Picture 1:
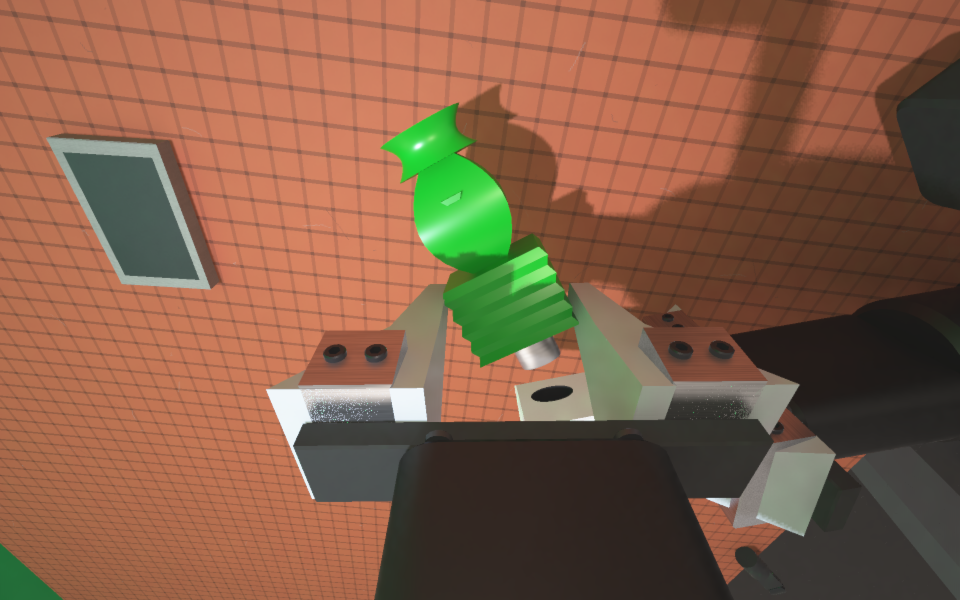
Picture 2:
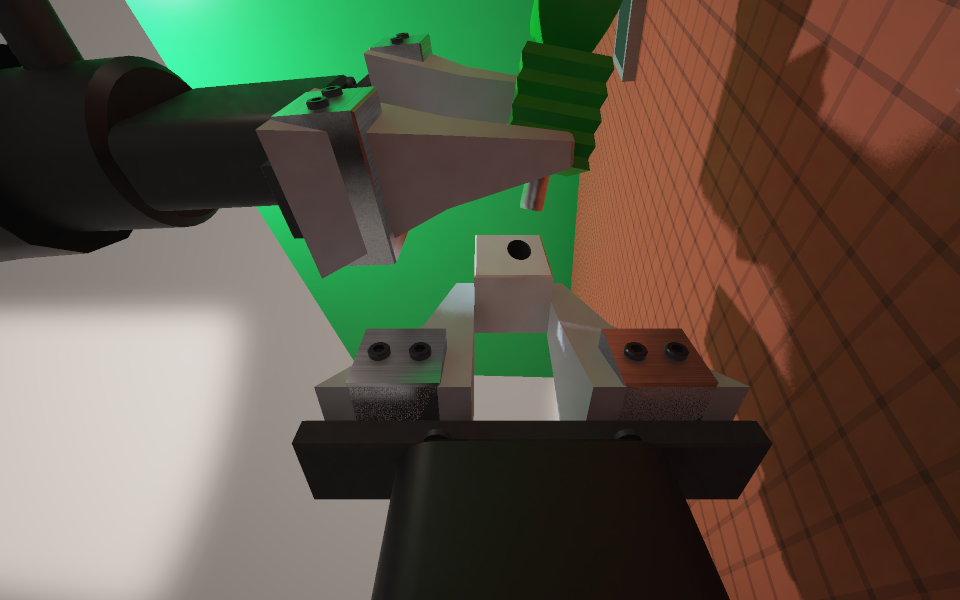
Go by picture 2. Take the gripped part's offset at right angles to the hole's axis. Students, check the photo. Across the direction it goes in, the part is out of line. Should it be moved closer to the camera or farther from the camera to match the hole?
Closer
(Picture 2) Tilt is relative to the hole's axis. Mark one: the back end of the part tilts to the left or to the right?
right
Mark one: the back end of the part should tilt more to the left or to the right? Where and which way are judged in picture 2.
left
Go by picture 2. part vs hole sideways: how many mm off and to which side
2.8 mm, right
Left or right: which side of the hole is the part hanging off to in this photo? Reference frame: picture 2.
right
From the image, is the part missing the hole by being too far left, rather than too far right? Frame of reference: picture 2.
No
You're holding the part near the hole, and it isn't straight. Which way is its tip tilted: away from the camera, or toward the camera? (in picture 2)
toward
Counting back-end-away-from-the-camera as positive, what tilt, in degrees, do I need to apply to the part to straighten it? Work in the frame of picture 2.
-18 degrees
